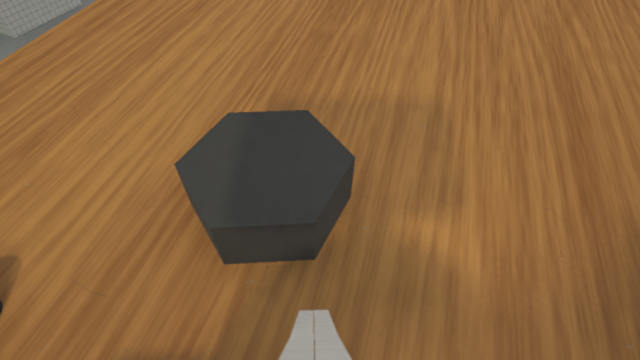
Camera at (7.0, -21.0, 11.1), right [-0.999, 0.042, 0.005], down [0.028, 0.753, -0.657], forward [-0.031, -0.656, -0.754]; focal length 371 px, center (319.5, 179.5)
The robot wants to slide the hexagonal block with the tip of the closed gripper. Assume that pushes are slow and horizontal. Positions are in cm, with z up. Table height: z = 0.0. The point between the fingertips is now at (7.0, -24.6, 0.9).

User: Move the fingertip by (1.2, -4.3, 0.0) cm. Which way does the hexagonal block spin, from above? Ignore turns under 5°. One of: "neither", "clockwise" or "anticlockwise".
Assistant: neither

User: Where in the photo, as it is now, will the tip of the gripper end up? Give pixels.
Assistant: (275, 204)

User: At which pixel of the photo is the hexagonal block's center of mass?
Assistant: (268, 181)
